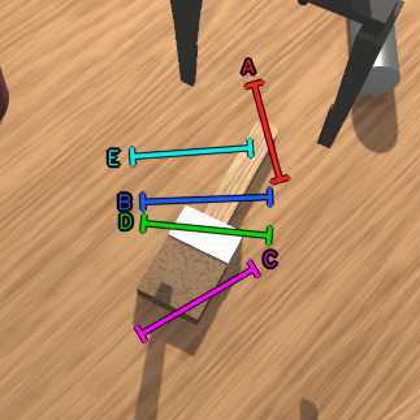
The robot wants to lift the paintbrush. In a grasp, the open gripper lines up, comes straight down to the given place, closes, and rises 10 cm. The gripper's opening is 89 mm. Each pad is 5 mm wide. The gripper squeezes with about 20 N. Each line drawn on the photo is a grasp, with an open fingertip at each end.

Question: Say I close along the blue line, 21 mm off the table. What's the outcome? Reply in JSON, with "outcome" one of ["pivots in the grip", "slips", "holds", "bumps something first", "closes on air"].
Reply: {"outcome": "closes on air"}
